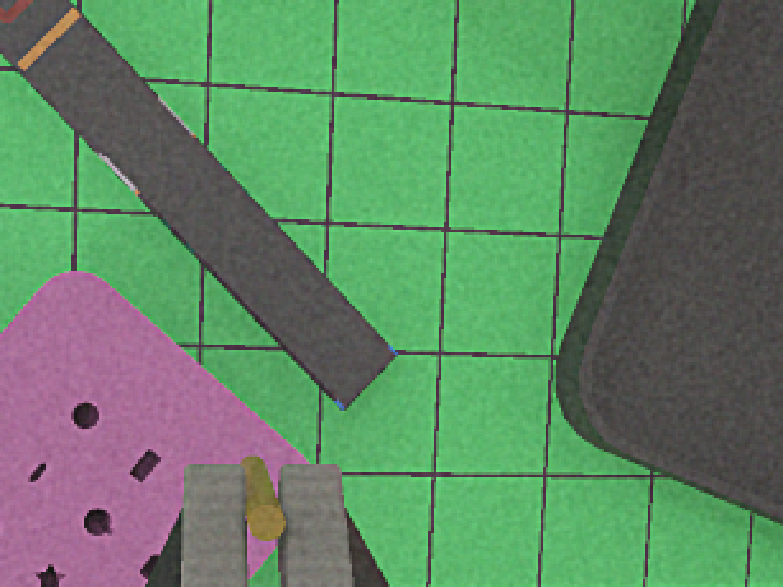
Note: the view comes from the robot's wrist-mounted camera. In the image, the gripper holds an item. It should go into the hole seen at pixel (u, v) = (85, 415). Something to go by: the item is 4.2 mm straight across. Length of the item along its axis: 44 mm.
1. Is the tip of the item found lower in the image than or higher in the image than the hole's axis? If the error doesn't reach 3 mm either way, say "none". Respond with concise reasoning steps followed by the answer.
Tip at [252, 469], hole at [85, 415]
Gap along the axis ≈ 38.8 mm
Pushed straight in, it lands at [204, 447]
Its miss has a component of 33.0 px down in the image
Scale that way ≈ 5.46 px/mm
Offset = 33.0 / 5.46 = 6.0 mm
=> Lower
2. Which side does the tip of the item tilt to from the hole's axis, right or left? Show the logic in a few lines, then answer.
Tip at [252, 469]
30 mm back along its center line: [261, 502]
If it were straight, that would be at [306, 493]
The difference has a component of 44.4 px left
At about 7.65 px/mm, that's 44.4 / 7.65 = 5.8 mm
Its rear end leans asin(5.8 / 30) = 11° that way, so its tip points right
=> Right
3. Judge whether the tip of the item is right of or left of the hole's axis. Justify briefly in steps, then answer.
Tip at [252, 469], hole at [85, 415]
Gap along the axis ≈ 38.8 mm
Pushed straight in, it lands at [204, 447]
Its miss has a component of 118.8 px right
Scale that way ≈ 5.42 px/mm
Offset = 118.8 / 5.42 = 21.9 mm
=> Right
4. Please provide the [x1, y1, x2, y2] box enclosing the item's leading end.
[239, 455, 266, 482]
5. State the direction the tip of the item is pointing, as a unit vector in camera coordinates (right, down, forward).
[0.00, -0.14, 0.99]
